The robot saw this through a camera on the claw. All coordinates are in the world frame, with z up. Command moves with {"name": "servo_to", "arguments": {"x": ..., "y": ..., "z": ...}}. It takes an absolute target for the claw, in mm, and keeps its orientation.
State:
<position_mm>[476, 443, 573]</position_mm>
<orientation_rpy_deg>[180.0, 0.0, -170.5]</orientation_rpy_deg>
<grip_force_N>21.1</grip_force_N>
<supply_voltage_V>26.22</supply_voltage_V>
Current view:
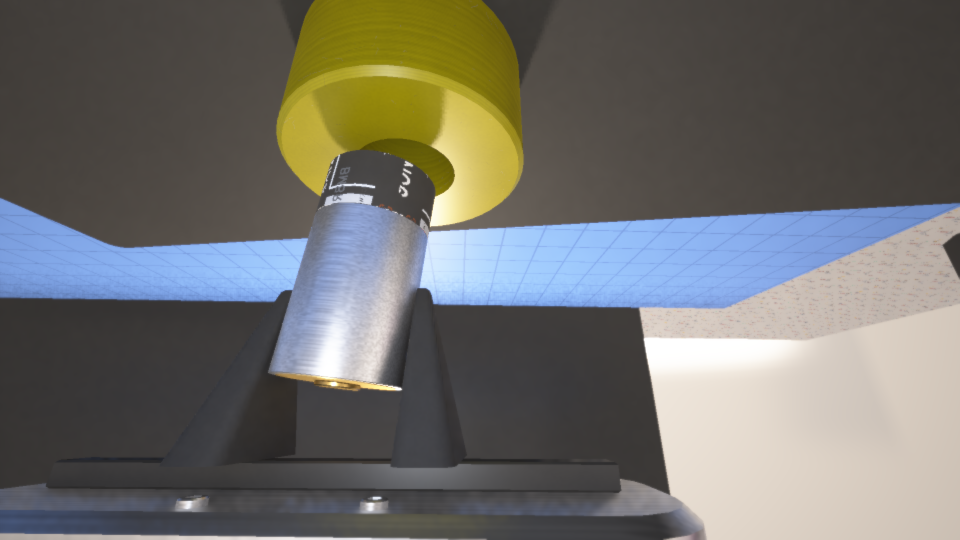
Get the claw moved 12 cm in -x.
{"name": "servo_to", "arguments": {"x": 356, "y": 443, "z": 573}}
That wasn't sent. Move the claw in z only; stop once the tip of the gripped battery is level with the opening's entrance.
{"name": "servo_to", "arguments": {"x": 476, "y": 443, "z": 564}}
